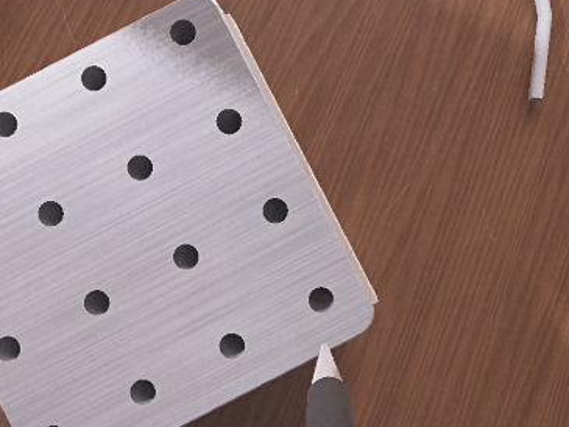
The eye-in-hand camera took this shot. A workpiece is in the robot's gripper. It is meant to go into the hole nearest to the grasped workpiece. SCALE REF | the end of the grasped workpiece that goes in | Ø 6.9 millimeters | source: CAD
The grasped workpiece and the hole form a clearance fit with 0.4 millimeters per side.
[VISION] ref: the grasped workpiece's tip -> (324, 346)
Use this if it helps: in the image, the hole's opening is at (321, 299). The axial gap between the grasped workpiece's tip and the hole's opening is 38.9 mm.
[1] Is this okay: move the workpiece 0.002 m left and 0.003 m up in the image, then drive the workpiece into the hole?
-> No. Swing the workpiece's tail end 3 degrees left, pivoting on its tip. Then make that move, and guide it straight in.
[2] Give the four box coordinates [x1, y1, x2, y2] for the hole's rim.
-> [308, 287, 334, 312]
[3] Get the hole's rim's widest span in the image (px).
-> 26 px
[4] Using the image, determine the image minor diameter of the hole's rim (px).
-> 26 px
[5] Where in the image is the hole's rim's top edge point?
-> (321, 287)
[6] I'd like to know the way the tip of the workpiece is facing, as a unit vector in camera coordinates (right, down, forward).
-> [-0.06, -0.02, 1.00]
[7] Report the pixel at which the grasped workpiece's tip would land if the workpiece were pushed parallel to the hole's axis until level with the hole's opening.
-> (329, 311)
